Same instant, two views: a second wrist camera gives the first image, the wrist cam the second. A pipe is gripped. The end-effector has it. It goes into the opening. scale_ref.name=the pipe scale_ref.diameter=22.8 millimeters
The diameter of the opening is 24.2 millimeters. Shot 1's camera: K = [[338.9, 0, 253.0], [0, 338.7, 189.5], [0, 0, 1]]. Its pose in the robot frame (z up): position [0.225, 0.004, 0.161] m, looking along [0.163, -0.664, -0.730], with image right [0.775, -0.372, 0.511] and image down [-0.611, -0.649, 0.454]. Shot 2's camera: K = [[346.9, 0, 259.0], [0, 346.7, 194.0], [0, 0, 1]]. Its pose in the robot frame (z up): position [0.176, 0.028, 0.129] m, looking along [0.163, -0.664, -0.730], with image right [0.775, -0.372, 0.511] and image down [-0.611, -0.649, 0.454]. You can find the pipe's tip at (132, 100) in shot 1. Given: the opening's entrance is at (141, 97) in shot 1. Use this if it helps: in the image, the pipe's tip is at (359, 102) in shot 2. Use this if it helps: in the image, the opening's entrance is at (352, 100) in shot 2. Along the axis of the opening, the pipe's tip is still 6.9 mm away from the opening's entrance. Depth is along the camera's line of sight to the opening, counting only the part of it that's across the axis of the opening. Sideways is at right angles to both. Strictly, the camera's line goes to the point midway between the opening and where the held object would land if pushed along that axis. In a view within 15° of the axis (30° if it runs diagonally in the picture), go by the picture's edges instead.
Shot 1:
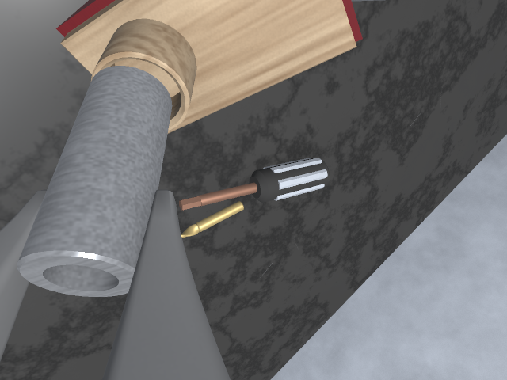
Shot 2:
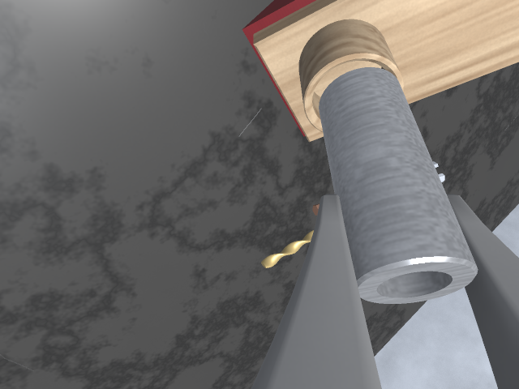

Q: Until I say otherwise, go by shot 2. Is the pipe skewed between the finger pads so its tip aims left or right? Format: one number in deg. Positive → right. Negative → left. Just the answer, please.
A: -2
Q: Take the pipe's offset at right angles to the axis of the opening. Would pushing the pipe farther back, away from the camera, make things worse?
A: No
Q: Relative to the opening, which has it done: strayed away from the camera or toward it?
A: toward
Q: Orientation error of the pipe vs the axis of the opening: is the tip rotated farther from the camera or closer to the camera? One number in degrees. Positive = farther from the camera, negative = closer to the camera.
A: -4
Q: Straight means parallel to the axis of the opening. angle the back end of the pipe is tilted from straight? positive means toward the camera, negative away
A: -4°
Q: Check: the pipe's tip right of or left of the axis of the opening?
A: Right
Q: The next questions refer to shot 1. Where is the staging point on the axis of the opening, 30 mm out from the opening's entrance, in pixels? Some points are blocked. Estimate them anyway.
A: (116, 167)
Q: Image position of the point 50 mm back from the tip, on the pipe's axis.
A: (87, 260)
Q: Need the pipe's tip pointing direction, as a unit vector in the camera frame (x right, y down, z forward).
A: [-0.03, -0.81, 0.58]
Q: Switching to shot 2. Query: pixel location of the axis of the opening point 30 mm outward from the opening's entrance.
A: (373, 171)
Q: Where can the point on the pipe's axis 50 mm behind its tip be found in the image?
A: (408, 267)
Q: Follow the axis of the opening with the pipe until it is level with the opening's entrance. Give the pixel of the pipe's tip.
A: (354, 88)
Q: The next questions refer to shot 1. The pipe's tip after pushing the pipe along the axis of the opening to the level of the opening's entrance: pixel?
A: (137, 86)
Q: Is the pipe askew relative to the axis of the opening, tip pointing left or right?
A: Left
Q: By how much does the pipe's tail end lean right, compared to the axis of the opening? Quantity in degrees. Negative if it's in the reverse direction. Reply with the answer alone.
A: 3
